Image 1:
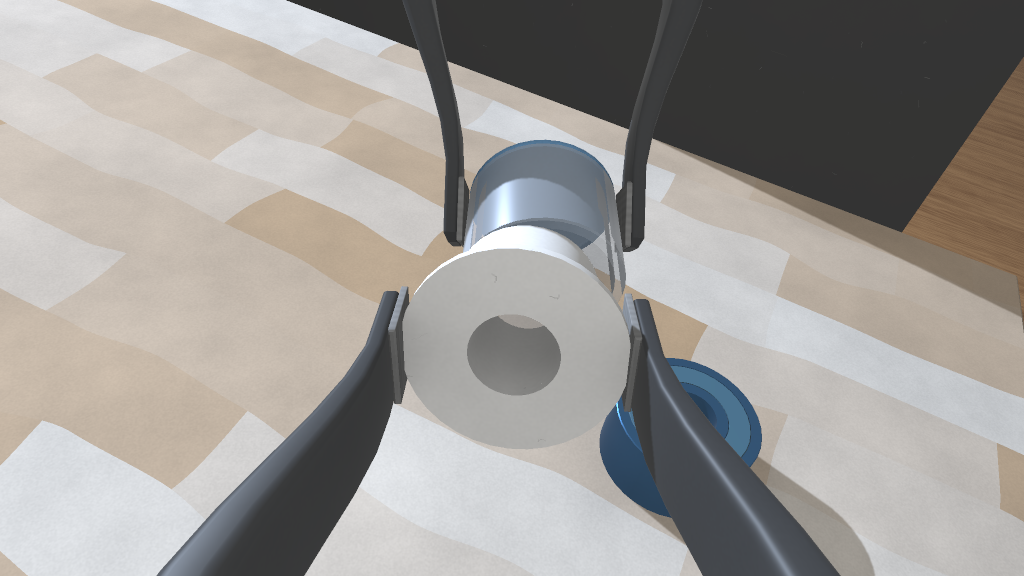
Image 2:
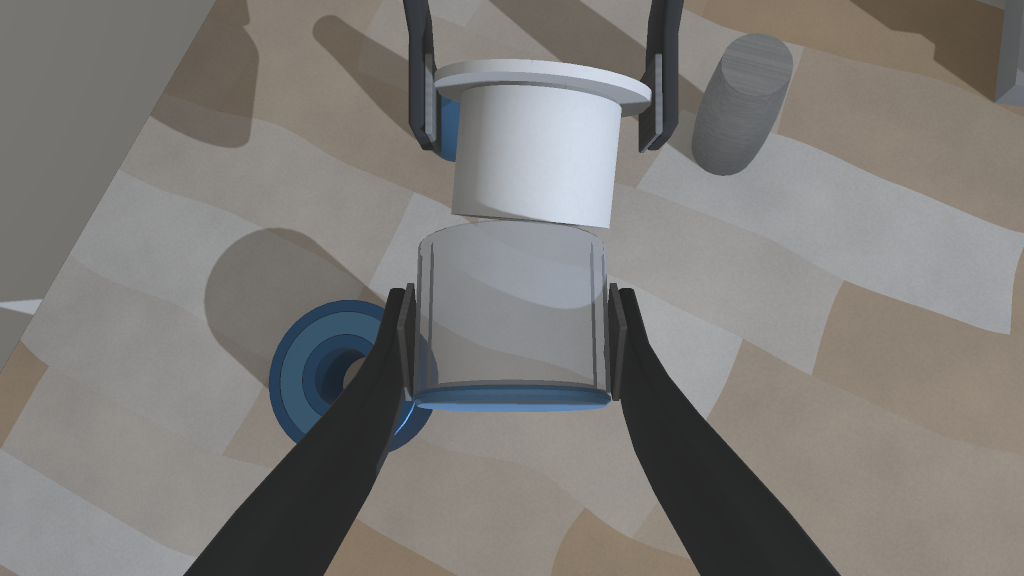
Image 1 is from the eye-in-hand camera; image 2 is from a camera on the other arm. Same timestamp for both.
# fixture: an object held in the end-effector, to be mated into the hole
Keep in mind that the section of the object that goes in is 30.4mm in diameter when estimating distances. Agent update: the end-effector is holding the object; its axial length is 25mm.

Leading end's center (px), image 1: [526, 293]
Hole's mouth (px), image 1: [542, 284]
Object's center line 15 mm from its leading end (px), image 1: [519, 328]
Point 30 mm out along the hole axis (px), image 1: [543, 396]
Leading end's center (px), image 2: [529, 221]
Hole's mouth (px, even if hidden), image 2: [512, 249]
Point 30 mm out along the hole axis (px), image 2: [512, 108]
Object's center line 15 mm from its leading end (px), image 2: [537, 142]
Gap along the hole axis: 5.1 mm
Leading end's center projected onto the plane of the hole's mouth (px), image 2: [530, 246]
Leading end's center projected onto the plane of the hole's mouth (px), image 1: [527, 277]
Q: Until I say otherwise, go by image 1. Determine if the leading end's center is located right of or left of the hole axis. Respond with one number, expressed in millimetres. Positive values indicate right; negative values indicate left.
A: -3.4
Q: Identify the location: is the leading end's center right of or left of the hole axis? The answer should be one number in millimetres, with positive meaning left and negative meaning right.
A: 3.4
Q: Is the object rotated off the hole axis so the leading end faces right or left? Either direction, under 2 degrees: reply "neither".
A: Right
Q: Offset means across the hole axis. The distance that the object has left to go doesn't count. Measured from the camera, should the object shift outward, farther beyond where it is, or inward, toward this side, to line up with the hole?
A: Outward
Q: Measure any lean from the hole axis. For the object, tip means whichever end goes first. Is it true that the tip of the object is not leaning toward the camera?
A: Yes
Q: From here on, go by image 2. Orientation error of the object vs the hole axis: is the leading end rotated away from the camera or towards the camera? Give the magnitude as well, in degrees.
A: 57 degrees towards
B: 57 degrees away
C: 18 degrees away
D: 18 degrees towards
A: C
